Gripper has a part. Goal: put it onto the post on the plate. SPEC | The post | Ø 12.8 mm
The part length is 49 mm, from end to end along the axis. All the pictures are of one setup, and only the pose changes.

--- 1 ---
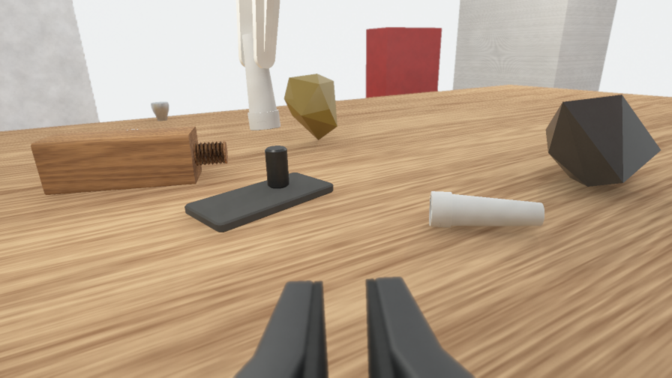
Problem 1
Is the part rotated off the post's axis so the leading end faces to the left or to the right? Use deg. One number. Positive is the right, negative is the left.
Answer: +3
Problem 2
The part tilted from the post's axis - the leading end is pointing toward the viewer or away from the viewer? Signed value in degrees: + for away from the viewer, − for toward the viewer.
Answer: -5
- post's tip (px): [275, 147]
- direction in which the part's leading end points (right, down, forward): [0.09, 0.96, 0.26]

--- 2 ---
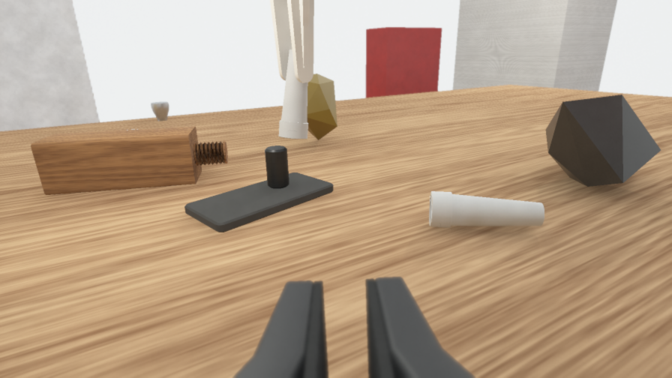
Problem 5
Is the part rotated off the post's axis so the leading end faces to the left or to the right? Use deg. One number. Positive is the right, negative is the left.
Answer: -7
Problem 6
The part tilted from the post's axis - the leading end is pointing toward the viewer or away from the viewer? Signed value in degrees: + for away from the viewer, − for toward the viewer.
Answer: -7
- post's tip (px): [275, 147]
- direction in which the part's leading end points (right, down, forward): [-0.09, 0.97, 0.21]

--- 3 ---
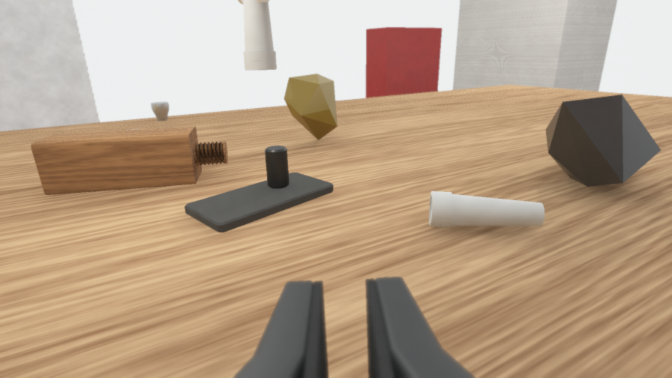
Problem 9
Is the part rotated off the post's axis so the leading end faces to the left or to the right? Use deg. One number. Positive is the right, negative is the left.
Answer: 0
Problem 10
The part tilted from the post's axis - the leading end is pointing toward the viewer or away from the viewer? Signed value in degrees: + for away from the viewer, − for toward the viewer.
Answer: -1
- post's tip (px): [275, 147]
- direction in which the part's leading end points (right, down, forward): [0.02, 0.95, 0.32]
